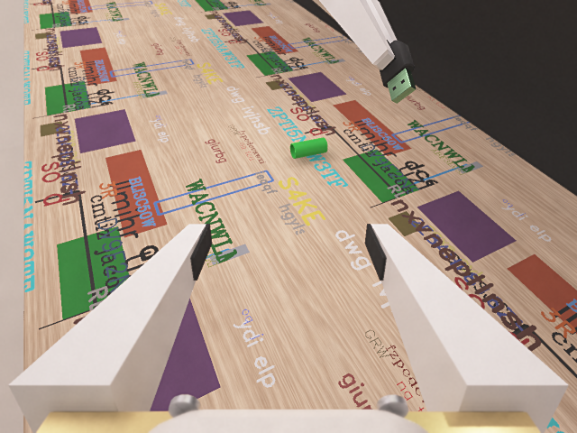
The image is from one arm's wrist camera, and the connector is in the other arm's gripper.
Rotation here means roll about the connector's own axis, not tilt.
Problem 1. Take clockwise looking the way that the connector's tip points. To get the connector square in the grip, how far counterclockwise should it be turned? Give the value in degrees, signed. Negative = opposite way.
7

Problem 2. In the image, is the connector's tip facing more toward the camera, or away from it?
toward

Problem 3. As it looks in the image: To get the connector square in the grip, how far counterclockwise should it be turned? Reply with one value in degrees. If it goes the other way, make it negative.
-7
